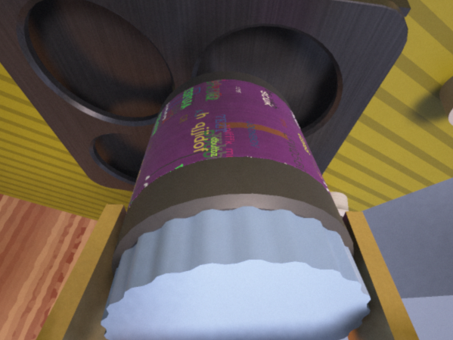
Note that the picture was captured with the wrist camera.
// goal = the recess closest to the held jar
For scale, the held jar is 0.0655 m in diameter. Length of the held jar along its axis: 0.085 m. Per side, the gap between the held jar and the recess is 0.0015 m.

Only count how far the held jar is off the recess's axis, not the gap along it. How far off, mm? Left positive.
15 mm
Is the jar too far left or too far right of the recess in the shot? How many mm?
Left, 15 mm
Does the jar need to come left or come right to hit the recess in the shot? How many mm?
Right, 15 mm
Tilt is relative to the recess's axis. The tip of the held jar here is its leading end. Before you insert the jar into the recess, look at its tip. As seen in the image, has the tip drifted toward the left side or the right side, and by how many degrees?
The left side, 9 degrees
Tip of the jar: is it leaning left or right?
Left.
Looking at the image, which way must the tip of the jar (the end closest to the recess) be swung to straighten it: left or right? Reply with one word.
right
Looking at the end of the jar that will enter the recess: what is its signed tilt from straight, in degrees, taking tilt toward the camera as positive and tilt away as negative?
-18°
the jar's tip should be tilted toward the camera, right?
yes
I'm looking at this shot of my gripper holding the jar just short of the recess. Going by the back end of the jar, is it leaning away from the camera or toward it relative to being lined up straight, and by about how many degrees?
Toward the camera, 18°
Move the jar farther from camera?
No
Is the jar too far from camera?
Yes
